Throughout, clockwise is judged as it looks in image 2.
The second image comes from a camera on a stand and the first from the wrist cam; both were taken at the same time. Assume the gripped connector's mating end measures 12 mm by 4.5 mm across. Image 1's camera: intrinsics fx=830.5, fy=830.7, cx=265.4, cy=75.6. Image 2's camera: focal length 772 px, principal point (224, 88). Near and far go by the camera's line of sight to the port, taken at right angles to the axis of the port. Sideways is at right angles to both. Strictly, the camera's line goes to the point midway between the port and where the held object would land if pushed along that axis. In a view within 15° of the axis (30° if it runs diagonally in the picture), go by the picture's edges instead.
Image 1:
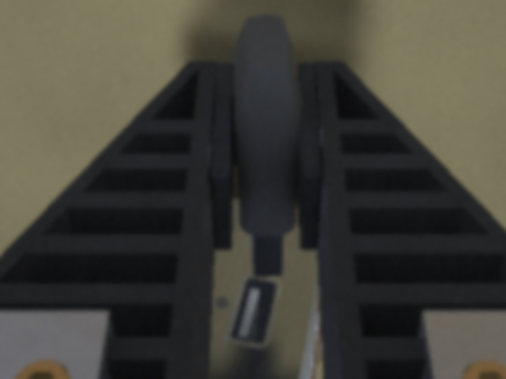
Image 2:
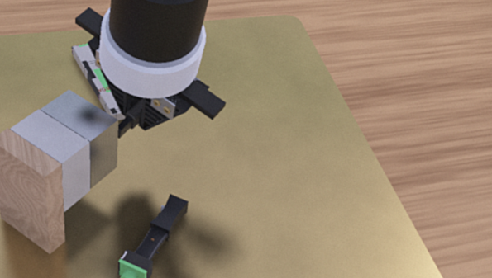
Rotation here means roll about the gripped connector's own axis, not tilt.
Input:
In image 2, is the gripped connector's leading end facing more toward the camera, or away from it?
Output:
toward

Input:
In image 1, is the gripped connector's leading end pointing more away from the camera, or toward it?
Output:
away
